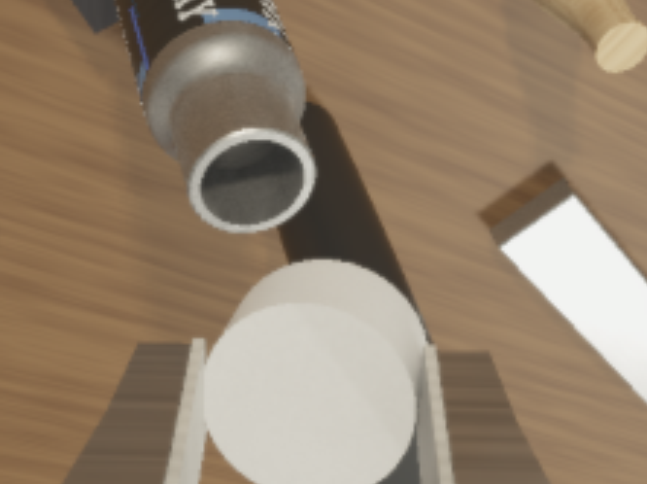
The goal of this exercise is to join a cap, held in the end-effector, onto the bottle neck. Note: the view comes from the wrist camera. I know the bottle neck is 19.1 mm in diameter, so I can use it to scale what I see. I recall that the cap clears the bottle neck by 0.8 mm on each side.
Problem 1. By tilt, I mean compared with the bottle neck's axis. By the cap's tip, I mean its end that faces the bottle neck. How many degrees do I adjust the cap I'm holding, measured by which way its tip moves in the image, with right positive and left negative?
-17°
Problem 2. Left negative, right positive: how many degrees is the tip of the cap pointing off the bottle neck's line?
17°
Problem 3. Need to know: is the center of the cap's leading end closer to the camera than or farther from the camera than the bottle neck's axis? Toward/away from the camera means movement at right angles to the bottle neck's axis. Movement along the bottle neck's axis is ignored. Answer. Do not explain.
Closer
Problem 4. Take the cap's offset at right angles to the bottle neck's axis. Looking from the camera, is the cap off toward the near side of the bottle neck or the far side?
Near side
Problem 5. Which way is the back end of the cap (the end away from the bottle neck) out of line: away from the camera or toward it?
Toward it
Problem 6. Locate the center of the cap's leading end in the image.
(328, 353)
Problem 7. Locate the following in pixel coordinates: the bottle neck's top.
(252, 183)
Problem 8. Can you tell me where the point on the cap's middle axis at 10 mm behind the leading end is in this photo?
(313, 388)
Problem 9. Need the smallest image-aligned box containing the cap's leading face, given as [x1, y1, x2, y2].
[230, 259, 428, 443]
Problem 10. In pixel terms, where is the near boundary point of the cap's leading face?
(312, 259)
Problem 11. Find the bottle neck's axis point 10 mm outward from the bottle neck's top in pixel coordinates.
(267, 227)
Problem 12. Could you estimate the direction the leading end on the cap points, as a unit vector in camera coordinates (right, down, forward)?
[0.17, -0.40, 0.90]
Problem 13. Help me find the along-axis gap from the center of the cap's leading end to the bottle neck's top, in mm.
42
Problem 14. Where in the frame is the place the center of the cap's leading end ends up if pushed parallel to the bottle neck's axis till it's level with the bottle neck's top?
(256, 147)
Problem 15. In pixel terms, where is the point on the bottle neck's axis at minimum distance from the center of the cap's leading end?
(321, 390)
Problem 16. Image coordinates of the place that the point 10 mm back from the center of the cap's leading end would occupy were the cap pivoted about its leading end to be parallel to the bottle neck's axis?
(348, 413)
